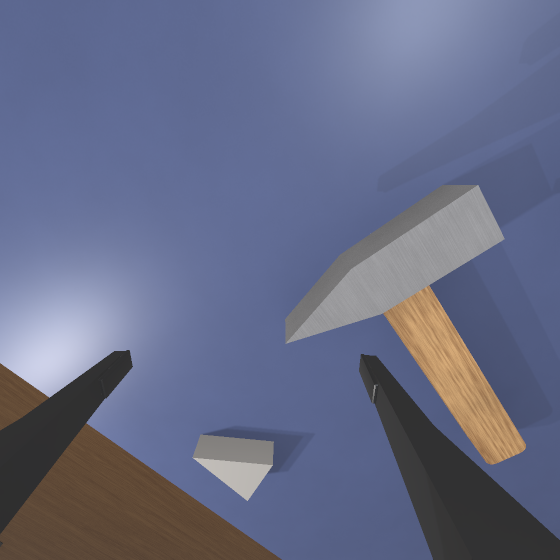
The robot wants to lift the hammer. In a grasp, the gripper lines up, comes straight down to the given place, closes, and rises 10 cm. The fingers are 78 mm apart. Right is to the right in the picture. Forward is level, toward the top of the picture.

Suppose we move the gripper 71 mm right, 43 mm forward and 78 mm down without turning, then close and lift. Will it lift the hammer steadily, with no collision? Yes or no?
No

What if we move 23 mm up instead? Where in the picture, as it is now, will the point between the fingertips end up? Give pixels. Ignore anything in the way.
(233, 410)

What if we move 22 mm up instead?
(234, 407)

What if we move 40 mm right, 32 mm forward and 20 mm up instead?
(395, 297)

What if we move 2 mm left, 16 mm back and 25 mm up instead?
(226, 464)

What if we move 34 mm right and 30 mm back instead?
(338, 430)

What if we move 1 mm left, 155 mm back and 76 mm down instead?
(264, 473)

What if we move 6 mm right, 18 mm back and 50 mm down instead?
(269, 334)

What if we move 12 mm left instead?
(209, 359)
